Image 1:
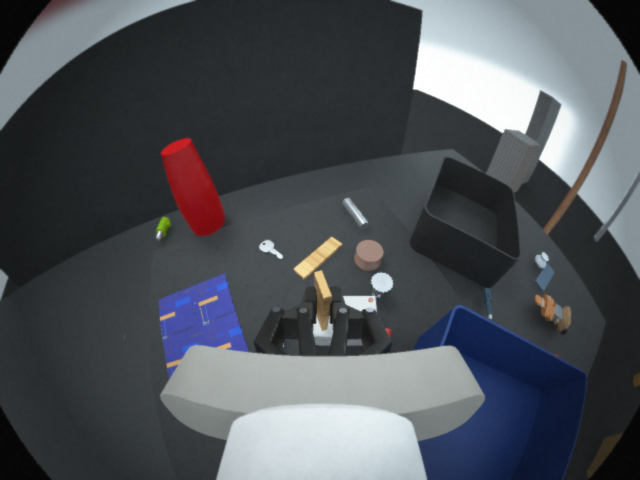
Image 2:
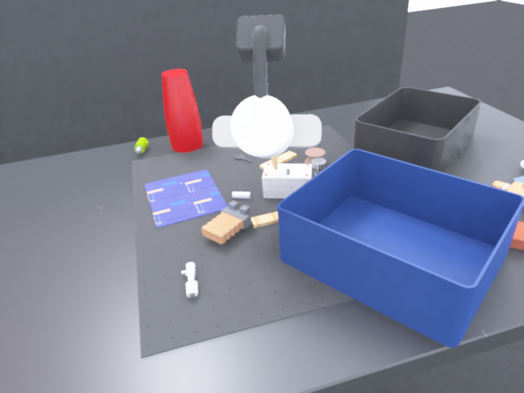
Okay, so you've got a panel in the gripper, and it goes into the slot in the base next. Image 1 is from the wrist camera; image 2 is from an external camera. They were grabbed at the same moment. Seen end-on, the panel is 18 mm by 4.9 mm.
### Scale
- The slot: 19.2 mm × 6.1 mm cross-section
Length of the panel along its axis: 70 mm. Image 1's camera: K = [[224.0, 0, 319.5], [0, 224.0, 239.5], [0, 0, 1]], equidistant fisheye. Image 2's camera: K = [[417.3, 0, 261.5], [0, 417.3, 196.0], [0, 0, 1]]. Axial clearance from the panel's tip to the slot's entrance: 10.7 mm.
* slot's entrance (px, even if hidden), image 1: (342, 320)
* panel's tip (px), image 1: (321, 320)
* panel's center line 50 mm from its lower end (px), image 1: (322, 297)
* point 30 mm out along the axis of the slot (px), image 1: (345, 307)
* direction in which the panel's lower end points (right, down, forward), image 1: [-0.01, 0.63, 0.78]
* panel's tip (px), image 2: (274, 166)
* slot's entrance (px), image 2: (288, 171)
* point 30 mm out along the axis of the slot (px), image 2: (287, 153)
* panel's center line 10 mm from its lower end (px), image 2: (274, 160)
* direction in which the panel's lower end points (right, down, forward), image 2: [0.05, 0.82, 0.57]
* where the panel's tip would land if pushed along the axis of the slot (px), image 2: (275, 173)
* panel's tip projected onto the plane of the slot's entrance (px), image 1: (321, 324)
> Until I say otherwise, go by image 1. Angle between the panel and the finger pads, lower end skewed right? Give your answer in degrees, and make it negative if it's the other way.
-1
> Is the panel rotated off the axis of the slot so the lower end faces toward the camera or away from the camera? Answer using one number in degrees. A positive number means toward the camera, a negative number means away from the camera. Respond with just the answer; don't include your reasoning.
-1
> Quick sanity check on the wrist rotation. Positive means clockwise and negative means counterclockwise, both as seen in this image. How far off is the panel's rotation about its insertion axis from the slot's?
-20°
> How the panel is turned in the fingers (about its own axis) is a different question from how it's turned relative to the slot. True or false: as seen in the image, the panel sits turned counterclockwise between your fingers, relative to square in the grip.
True
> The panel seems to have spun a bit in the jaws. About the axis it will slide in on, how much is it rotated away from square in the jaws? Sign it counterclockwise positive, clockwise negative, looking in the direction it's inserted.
19°
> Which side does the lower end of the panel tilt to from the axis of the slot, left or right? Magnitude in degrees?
left, 1 deg
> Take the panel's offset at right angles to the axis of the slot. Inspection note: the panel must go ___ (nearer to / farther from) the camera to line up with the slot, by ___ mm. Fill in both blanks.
Farther from, 6.5 mm
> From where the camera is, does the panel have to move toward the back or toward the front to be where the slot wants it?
back
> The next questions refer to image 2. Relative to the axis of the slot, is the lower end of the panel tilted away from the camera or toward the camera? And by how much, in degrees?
away, 2 deg
